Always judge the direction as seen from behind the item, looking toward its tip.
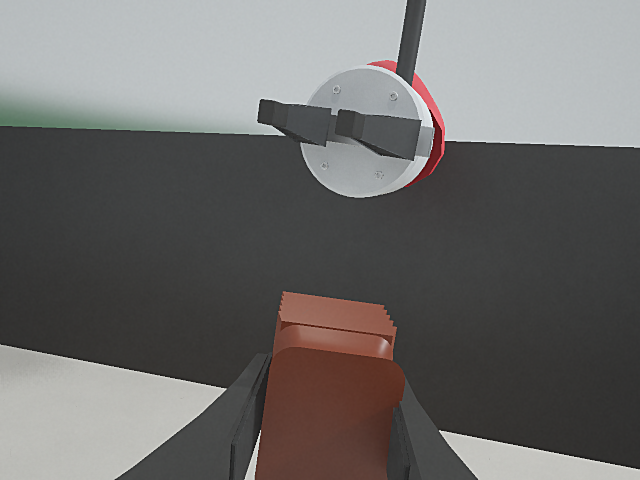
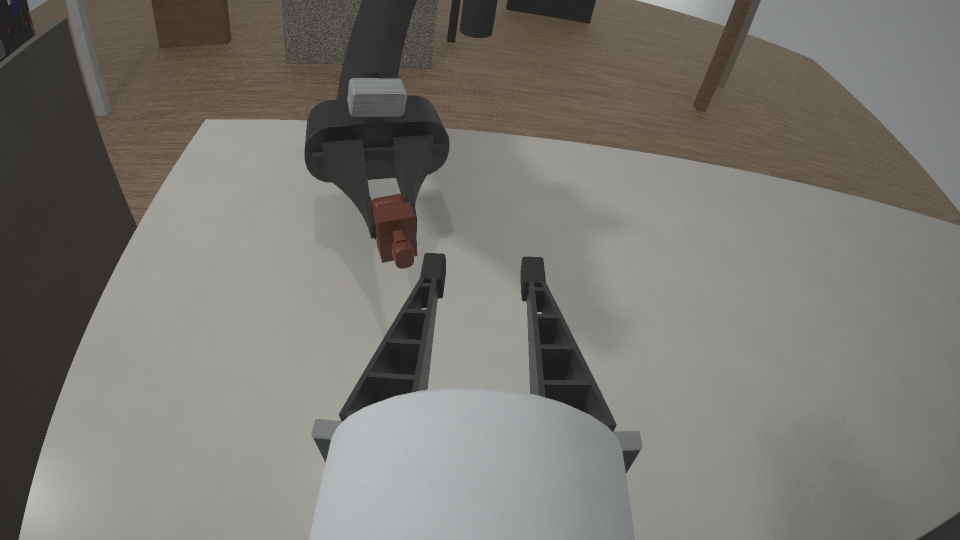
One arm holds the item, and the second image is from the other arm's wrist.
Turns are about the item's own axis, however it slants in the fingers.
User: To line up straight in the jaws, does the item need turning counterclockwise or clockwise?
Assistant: counterclockwise
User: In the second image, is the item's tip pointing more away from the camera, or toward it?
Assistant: toward
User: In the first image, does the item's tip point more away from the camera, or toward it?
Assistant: away
